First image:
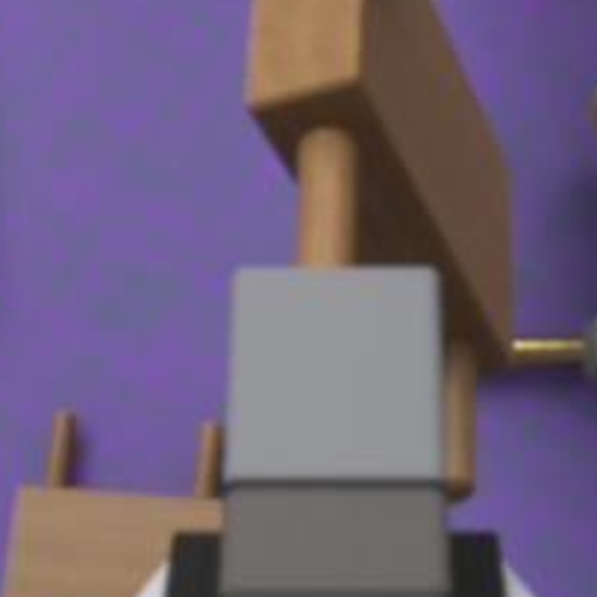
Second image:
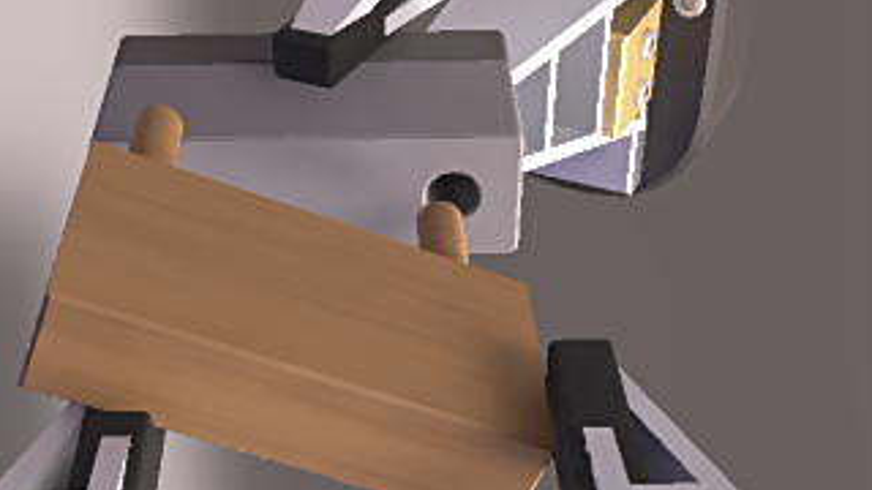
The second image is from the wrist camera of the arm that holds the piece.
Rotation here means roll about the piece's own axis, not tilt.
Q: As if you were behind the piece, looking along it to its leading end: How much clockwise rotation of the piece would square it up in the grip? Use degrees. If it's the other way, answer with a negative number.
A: -22
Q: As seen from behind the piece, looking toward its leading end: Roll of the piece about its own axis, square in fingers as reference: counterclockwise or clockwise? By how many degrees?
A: 22° clockwise
